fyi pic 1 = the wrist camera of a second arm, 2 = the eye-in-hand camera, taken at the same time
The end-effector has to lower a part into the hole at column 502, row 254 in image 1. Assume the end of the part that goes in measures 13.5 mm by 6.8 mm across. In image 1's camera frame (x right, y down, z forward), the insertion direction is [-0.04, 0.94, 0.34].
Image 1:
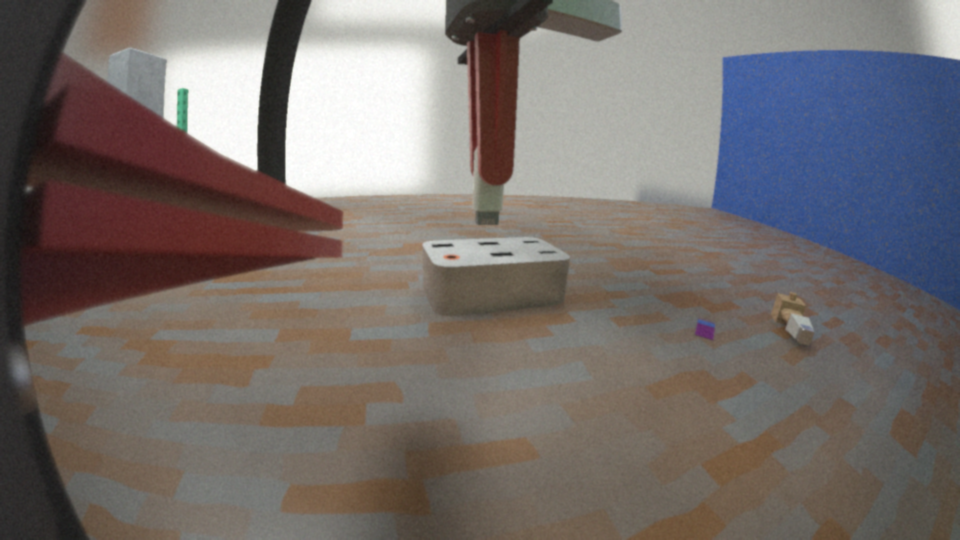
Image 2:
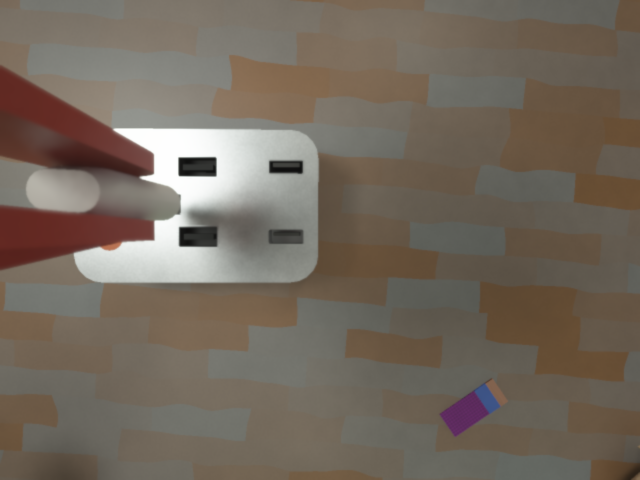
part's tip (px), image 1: (486, 223)
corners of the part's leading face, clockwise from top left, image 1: (474, 222), (495, 222), (498, 224), (477, 225)
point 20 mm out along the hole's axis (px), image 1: (504, 222)
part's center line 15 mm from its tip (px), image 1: (487, 200)
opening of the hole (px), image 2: (198, 236)
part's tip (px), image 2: (160, 203)
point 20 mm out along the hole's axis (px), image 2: (179, 238)
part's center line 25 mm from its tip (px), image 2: (123, 198)
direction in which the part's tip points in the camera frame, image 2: [-0.01, -0.04, 1.00]
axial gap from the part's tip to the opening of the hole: 17.0 mm
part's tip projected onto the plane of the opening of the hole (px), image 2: (177, 205)
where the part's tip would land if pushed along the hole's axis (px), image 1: (485, 249)
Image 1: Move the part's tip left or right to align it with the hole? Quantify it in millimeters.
10.7 mm right
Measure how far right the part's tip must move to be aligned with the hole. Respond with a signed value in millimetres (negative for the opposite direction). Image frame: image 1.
+10.7
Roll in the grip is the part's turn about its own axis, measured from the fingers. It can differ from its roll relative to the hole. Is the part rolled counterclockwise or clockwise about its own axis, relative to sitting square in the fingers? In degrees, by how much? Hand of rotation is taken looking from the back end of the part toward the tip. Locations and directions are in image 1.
3° clockwise
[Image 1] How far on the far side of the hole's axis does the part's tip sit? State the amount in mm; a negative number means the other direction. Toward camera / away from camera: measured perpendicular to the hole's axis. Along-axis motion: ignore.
+8.0
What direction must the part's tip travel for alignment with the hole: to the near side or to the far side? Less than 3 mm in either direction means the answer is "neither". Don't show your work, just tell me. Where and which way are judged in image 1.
near side
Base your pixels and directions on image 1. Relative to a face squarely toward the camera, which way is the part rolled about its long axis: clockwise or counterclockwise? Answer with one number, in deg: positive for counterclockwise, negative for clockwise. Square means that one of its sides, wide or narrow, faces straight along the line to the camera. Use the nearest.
+16
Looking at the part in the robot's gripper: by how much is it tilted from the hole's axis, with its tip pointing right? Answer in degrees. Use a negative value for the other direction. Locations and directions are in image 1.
0
